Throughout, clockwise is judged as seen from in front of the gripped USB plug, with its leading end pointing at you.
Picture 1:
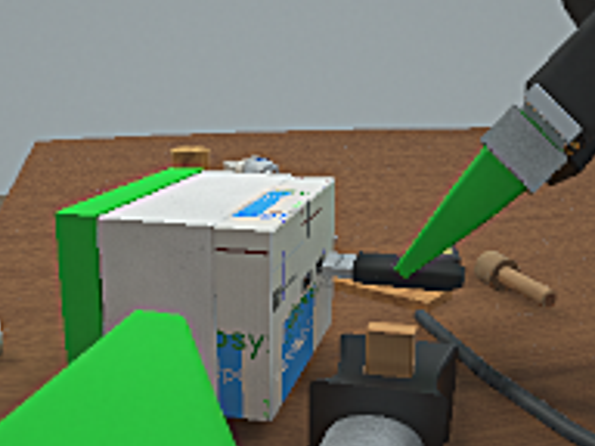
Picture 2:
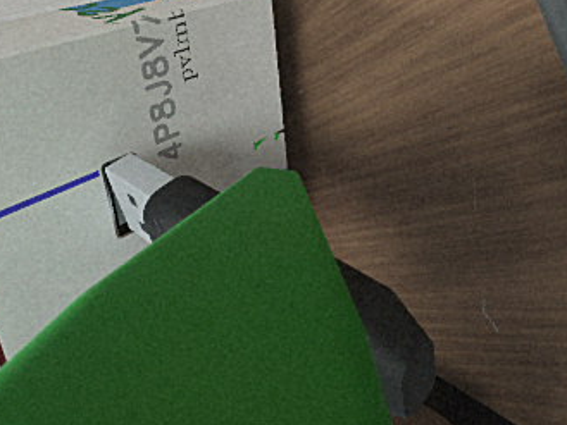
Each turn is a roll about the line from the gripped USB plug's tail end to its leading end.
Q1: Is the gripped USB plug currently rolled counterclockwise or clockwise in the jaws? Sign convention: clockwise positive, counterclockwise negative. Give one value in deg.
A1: 21
